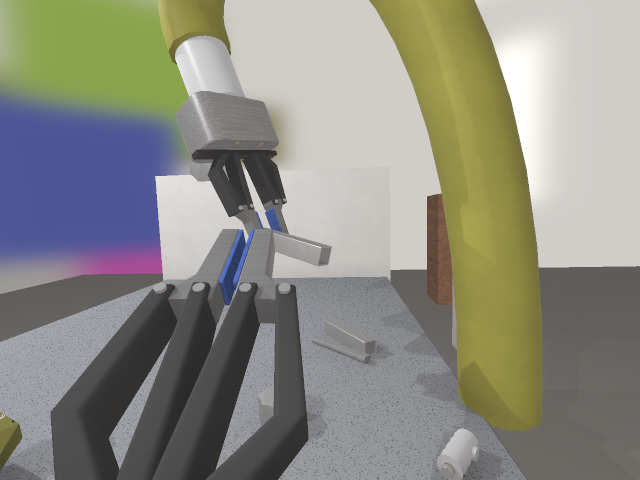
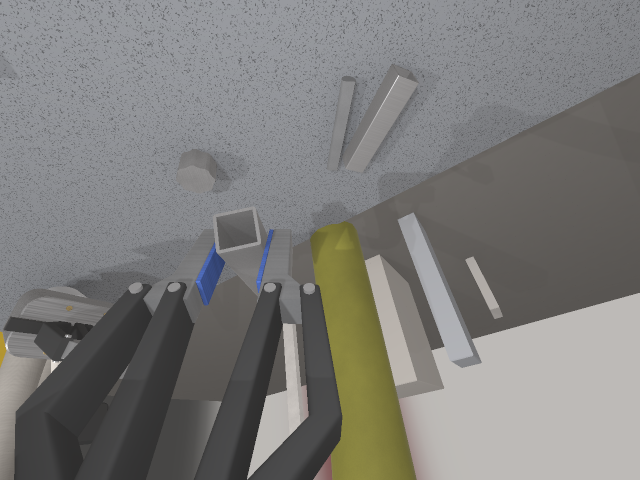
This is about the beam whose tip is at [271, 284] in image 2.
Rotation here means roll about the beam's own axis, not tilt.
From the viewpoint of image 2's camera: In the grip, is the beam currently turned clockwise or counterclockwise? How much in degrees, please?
counterclockwise, 14°
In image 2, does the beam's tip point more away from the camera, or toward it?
away
